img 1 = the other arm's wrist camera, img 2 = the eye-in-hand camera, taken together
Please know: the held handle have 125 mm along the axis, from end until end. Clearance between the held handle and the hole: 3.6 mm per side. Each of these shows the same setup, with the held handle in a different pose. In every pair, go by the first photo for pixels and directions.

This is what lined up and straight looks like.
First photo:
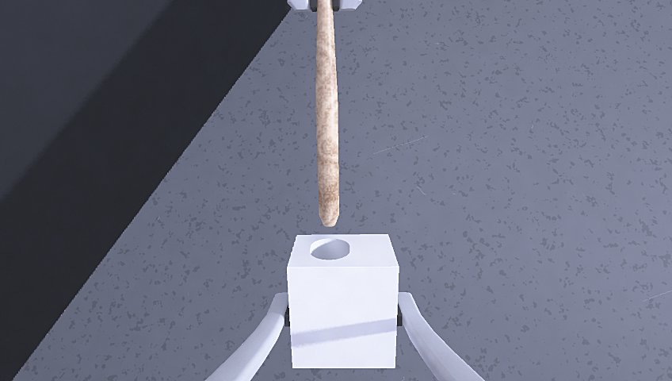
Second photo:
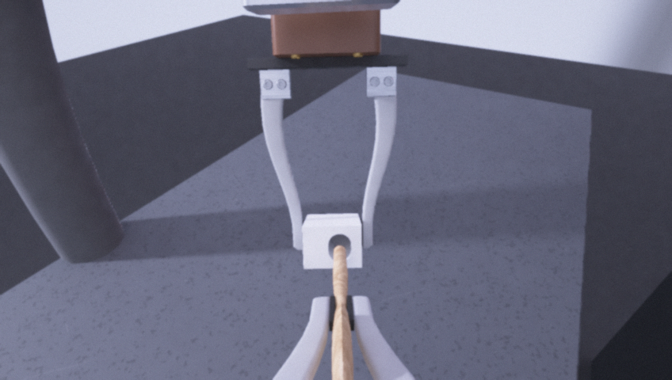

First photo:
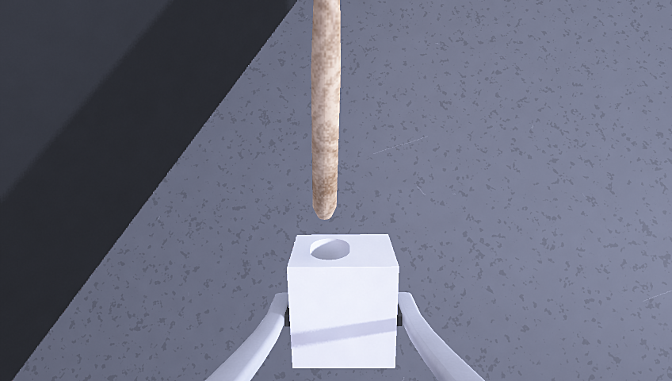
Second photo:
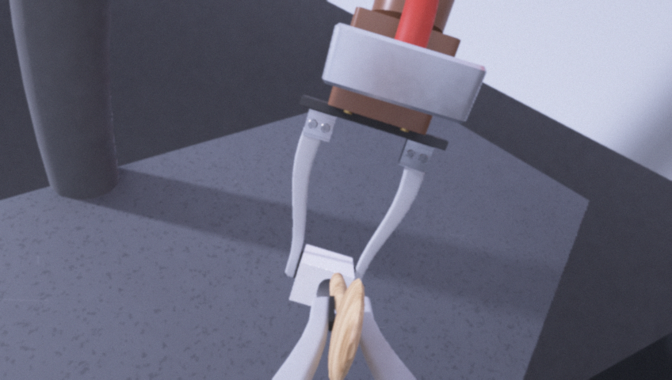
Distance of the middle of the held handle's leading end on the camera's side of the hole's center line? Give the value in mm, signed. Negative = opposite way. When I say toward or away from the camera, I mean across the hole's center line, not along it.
16
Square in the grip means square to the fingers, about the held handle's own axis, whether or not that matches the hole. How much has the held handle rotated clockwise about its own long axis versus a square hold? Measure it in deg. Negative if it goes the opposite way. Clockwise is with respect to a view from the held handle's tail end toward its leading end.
19
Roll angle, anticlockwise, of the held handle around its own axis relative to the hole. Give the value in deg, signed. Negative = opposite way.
0
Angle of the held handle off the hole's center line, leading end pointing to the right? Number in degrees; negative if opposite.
-2
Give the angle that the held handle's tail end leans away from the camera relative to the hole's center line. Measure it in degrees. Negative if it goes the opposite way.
-15

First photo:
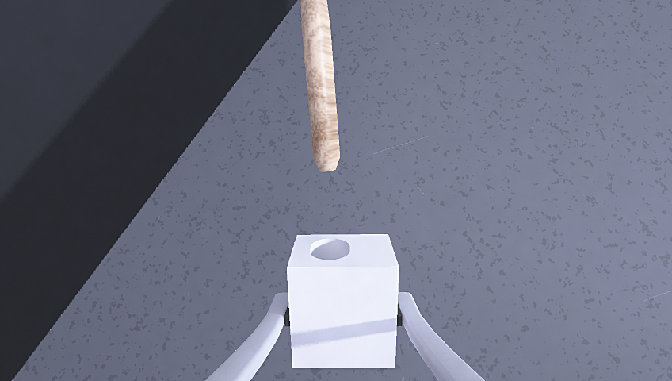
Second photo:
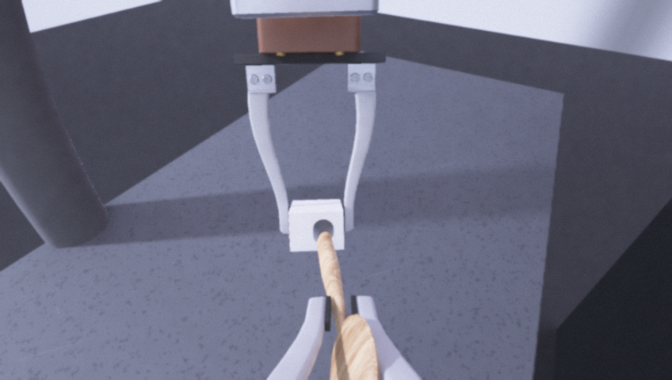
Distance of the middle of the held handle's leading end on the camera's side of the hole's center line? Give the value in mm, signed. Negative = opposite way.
6
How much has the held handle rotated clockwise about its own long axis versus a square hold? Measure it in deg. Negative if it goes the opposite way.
24
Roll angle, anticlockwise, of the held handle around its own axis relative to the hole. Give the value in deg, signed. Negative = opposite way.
-24
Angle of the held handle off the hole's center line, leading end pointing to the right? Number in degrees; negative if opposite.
3
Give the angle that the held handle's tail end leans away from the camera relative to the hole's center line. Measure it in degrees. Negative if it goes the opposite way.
5

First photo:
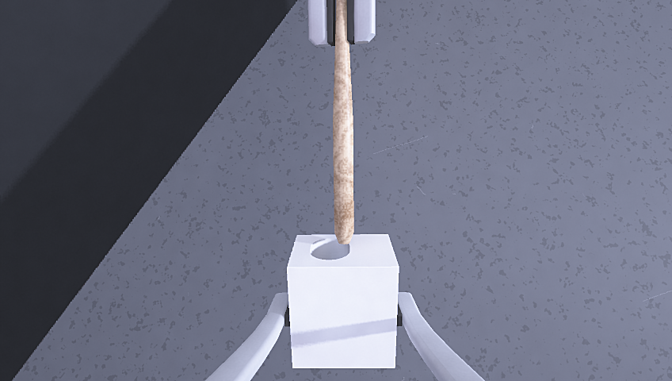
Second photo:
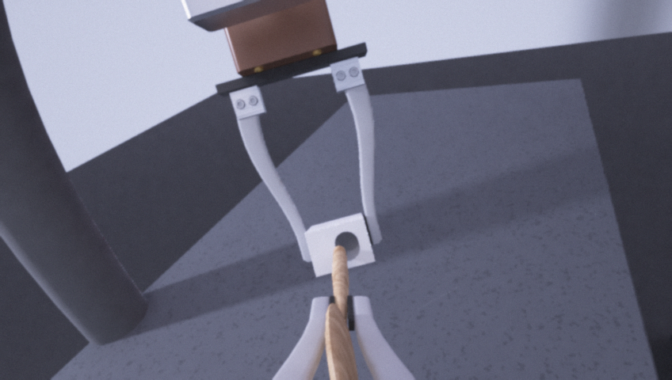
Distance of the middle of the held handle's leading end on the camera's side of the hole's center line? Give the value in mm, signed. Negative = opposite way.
-2
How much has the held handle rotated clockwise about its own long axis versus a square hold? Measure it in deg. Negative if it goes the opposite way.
-15
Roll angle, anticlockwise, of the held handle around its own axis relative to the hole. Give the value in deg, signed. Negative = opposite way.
1
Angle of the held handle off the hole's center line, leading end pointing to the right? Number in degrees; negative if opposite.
0
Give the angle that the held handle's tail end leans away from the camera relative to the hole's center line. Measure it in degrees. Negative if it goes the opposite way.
7

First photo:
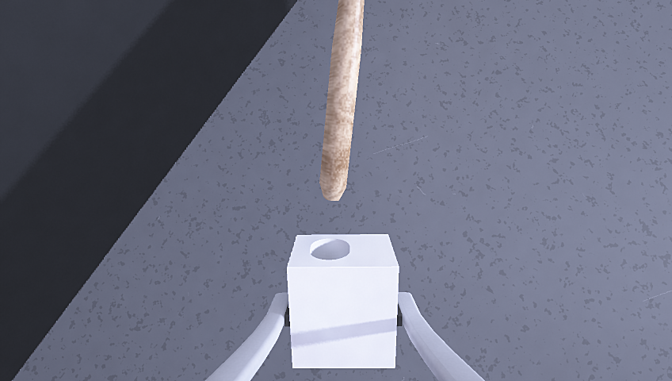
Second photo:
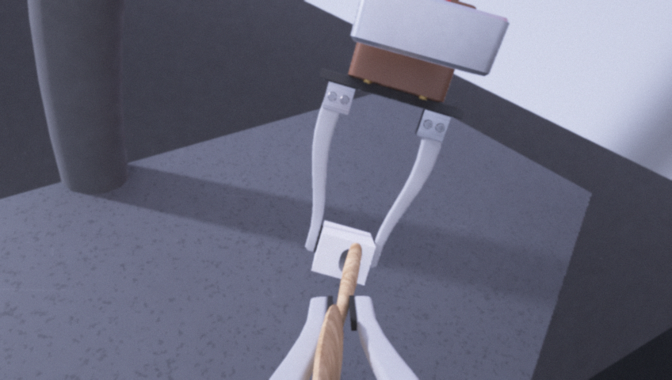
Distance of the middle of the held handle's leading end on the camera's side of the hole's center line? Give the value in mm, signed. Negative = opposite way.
15
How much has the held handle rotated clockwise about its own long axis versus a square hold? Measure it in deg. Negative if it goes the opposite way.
0
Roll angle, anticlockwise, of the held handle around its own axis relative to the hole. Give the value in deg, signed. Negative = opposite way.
18
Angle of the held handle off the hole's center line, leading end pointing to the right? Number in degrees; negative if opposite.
-7
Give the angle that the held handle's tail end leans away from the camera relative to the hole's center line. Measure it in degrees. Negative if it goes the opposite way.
4

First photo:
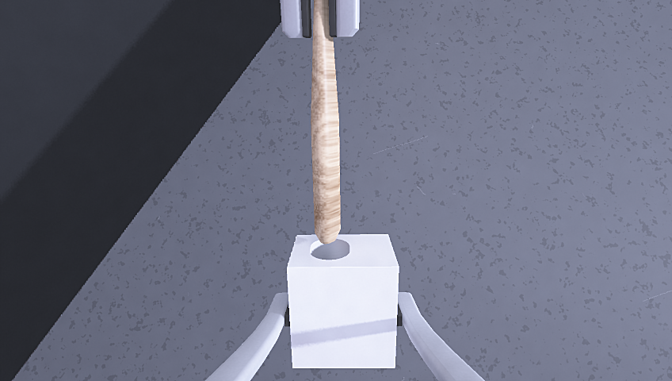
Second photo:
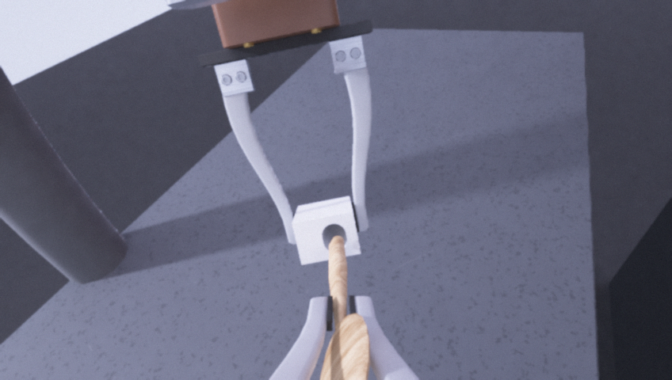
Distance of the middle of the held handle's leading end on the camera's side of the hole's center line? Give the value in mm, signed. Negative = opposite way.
-2
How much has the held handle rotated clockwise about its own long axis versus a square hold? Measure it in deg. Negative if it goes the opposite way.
31
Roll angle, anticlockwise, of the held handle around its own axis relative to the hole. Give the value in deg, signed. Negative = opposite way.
-41
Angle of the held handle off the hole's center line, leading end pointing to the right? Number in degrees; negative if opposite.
0
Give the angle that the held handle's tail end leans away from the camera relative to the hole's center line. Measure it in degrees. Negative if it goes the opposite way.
0
